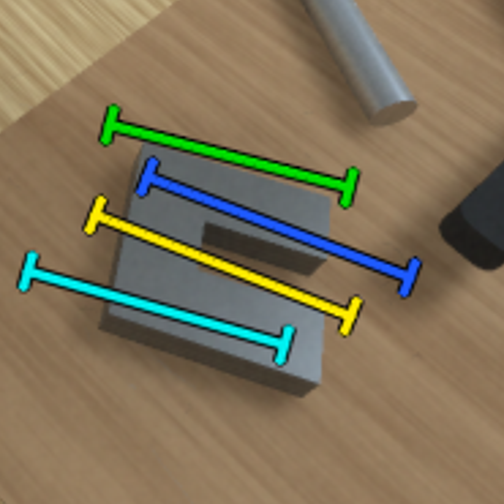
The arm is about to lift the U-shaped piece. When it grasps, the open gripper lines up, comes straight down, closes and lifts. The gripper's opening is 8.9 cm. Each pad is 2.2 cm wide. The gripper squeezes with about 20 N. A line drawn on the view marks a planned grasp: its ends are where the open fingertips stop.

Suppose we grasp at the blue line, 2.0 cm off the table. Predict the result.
The fingers miss it, and close on air.
